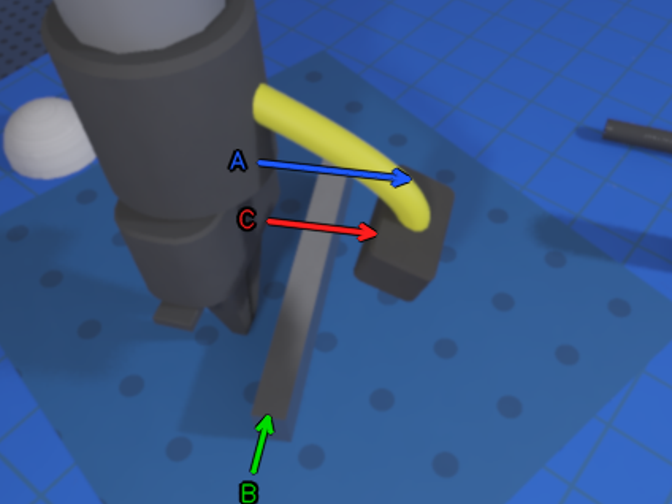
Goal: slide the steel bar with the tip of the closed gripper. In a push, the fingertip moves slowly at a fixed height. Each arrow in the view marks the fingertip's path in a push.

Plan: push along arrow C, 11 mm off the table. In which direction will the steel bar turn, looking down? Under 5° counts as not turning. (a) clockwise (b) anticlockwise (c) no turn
a

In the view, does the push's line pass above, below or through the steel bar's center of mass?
Above it

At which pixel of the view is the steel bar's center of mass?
(310, 280)

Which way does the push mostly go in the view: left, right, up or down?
right
